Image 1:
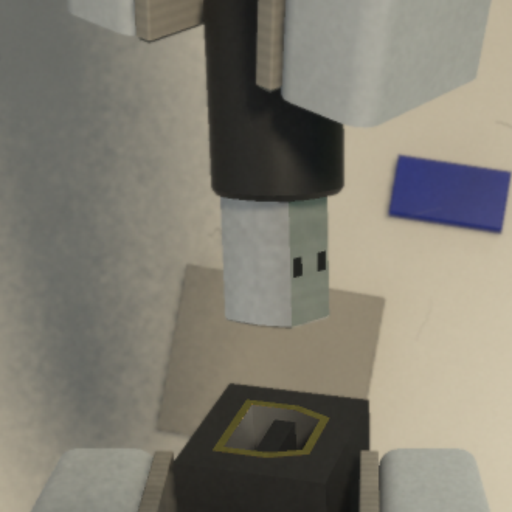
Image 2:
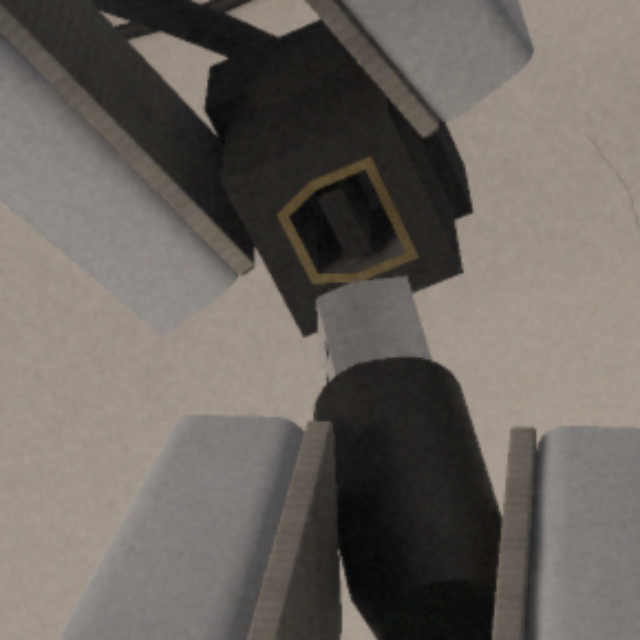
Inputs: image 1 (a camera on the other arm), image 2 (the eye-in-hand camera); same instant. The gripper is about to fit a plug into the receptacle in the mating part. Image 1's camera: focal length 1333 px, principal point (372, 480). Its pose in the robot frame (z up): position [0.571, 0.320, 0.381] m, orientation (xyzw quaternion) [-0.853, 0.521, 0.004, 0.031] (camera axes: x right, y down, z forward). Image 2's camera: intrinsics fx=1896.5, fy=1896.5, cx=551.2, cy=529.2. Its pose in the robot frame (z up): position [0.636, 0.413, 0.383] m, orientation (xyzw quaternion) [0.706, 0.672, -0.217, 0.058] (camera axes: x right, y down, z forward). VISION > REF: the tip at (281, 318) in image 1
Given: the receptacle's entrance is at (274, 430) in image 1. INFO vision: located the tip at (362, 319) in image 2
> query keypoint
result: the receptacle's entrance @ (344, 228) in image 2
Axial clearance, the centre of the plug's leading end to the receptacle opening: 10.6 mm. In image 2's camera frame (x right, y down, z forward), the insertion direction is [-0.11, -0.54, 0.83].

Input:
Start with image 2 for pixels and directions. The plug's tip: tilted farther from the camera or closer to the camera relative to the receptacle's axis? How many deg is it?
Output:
closer, 11.0°

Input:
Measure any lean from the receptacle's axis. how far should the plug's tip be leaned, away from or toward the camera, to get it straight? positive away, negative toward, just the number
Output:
+11.0°

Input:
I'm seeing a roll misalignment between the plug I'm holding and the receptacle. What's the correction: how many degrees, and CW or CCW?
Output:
22.1° CCW

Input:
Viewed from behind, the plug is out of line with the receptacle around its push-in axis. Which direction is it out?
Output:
Clockwise

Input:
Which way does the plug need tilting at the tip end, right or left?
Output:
Right

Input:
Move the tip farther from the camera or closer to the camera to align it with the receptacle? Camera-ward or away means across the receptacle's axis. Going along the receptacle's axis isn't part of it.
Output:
closer

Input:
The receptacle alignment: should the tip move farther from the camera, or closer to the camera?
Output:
closer

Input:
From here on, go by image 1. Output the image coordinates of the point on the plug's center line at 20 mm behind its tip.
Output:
(275, 103)

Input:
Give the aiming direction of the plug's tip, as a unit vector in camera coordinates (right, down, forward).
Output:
[0.00, 0.94, 0.35]

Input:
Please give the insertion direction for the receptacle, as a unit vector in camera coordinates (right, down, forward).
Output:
[0.02, 0.83, 0.55]

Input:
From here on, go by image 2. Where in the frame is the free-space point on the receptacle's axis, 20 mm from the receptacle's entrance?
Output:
(349, 336)

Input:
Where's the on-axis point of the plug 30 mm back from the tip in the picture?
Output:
(431, 577)

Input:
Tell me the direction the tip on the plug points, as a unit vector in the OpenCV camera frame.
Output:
[-0.23, -0.68, 0.69]

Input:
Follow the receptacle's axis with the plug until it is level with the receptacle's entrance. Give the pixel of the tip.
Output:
(359, 263)

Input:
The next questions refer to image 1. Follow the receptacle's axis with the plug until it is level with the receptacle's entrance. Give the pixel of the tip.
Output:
(287, 413)

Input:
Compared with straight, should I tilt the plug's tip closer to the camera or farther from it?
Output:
Farther from the camera.

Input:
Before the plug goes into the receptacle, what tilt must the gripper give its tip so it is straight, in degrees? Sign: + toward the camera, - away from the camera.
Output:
-13.1°
